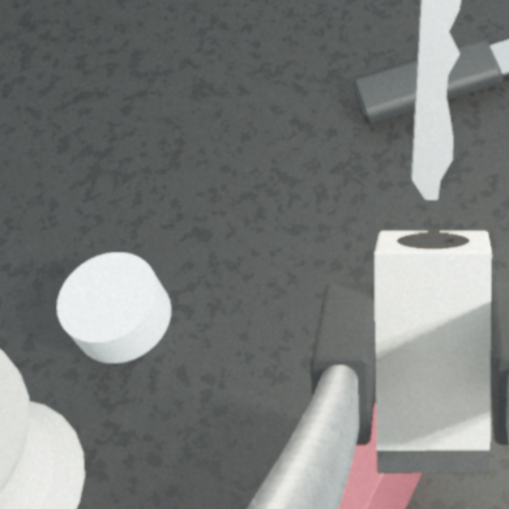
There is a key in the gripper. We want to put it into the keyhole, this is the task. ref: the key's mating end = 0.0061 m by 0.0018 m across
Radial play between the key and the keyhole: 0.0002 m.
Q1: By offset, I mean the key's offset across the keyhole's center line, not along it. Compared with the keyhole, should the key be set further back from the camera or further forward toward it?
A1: Further back

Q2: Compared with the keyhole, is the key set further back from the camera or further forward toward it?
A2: Further forward

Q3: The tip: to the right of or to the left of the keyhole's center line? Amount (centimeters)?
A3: 0.0 cm

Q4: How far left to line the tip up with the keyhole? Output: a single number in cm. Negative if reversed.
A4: 0.0

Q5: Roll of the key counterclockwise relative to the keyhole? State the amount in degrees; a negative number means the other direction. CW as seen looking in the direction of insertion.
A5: +7

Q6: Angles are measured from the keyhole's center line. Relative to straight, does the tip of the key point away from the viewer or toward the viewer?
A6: away

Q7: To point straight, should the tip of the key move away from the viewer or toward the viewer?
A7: toward

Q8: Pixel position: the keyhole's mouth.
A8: (433, 240)

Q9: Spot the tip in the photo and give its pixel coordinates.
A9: (430, 197)

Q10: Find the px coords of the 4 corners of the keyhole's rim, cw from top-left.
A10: (413, 239), (453, 239), (453, 242), (413, 242)

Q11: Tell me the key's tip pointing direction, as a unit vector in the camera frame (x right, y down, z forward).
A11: [-0.06, 0.97, 0.21]

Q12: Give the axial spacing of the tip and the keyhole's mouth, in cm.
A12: 0.9 cm

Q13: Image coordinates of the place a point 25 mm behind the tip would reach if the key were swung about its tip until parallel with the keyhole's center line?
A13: (430, 33)

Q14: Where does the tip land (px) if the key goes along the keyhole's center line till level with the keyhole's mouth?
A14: (430, 256)
